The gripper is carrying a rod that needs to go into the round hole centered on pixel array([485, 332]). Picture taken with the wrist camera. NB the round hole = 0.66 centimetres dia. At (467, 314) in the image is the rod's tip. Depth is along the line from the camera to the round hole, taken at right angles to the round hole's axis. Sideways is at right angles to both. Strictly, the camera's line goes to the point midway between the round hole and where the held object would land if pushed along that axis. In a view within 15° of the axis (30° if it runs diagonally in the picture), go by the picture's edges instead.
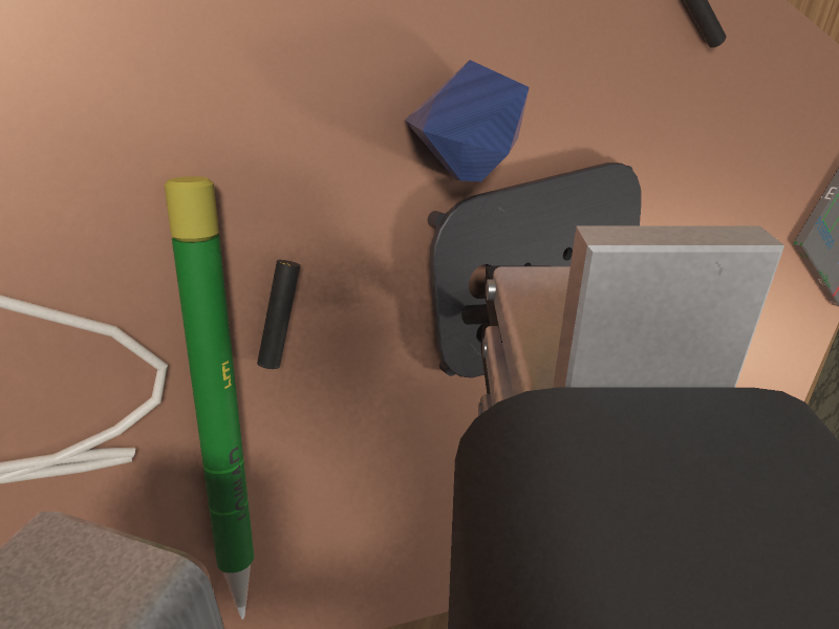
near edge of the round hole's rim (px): (478, 328)
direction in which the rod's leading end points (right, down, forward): [-0.74, 0.03, 0.67]

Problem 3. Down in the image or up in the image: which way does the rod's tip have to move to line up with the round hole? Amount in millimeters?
down, 2.1 mm

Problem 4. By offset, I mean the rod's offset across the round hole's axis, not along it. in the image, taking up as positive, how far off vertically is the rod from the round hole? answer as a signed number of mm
+2.1 mm
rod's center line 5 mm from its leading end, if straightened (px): (477, 320)

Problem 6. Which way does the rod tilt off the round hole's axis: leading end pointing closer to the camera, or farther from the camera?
closer

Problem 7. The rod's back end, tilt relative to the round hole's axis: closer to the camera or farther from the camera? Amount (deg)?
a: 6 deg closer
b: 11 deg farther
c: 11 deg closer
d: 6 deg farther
d

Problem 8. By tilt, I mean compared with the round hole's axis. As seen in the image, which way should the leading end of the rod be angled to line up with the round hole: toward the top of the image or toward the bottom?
top

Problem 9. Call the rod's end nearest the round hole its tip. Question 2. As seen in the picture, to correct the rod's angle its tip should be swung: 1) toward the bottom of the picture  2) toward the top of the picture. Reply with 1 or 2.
2

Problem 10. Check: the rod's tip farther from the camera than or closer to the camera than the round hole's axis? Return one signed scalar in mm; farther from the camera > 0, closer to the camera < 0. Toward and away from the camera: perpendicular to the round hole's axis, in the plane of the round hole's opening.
-12.7

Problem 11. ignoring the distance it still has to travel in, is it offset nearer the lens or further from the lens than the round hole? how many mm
nearer the lens, 12.7 mm
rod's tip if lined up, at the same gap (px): (490, 335)
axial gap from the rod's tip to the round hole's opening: 2.6 mm
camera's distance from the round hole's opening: 19.2 cm
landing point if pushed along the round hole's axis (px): (462, 312)
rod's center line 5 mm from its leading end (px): (480, 314)
